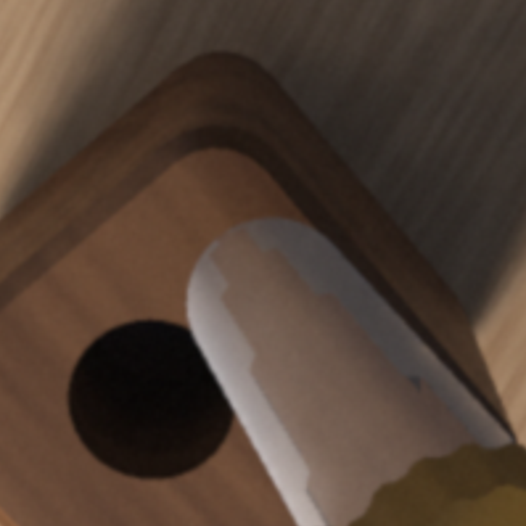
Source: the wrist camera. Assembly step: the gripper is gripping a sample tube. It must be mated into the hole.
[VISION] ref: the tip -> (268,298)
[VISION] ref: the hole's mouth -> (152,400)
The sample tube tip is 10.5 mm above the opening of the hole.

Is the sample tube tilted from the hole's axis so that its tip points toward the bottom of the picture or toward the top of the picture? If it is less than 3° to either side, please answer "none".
none
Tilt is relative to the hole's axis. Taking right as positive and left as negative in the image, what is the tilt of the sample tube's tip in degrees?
-9°
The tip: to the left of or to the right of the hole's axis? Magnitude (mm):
11.2 mm right
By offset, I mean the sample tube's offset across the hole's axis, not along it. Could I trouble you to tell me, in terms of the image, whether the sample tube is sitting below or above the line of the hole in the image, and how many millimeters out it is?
Above, 12.1 mm
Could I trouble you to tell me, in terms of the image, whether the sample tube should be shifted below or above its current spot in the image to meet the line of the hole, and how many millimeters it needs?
Below, 12.1 mm
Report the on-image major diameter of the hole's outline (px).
169
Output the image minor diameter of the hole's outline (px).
159
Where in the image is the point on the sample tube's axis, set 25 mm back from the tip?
(322,372)
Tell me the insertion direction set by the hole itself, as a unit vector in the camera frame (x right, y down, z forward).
[-0.09, -0.33, 0.94]
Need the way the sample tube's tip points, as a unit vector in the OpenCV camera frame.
[-0.25, -0.33, 0.91]
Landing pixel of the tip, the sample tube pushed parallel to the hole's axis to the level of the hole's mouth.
(267,272)
